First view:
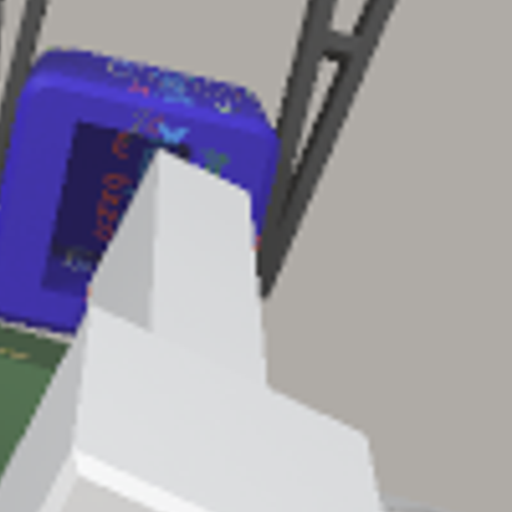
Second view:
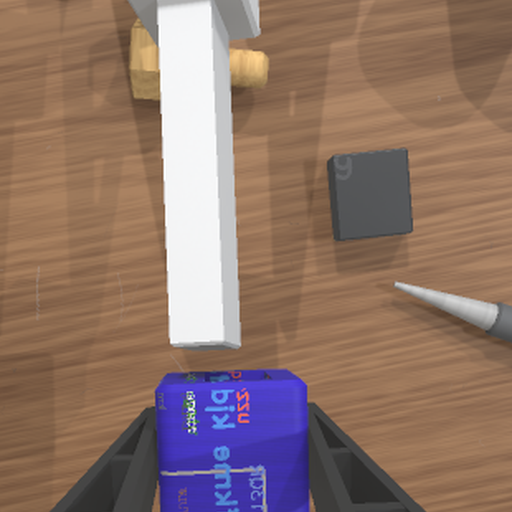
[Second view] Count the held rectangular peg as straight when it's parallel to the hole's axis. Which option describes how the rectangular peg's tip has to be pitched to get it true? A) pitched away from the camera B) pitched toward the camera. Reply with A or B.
A
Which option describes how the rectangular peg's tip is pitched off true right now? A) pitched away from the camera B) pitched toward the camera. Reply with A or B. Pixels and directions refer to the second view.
B
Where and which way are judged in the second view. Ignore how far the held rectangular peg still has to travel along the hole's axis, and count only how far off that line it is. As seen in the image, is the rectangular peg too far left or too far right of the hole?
Too far left
